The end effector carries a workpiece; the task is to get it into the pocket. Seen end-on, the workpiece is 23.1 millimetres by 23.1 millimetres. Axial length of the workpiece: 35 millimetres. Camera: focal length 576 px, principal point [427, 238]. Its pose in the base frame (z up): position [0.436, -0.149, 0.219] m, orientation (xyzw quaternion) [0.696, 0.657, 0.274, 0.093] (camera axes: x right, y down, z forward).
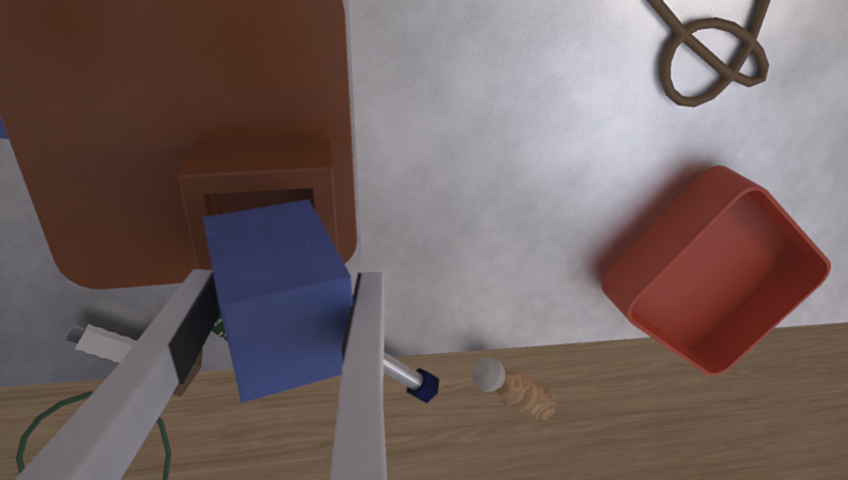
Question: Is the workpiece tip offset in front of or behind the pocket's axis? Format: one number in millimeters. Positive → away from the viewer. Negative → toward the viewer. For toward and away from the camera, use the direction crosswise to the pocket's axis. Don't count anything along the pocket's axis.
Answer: 0.0
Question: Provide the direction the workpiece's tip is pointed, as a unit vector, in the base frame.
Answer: [0.01, -0.14, -0.99]
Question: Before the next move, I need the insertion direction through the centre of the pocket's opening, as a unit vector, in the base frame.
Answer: [0.00, 0.09, -1.00]
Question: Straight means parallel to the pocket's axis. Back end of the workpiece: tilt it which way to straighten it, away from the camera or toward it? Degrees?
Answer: Away from the camera, 3°
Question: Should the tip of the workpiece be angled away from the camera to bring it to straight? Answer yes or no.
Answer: no
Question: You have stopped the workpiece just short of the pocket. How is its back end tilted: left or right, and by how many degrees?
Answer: Right, 13°
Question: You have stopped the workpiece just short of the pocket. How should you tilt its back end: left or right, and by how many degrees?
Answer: Left, 13°
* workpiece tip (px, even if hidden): [264, 251]
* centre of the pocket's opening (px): [265, 237]
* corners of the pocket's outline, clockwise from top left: [203, 194], [313, 187], [321, 275], [221, 283]
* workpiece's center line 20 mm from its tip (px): [280, 297]
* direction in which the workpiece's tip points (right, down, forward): [-0.39, -0.46, 0.80]
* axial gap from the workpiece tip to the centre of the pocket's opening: 6.7 mm
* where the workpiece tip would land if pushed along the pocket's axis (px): [266, 236]
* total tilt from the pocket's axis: 13°
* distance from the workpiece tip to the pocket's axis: 0.1 mm
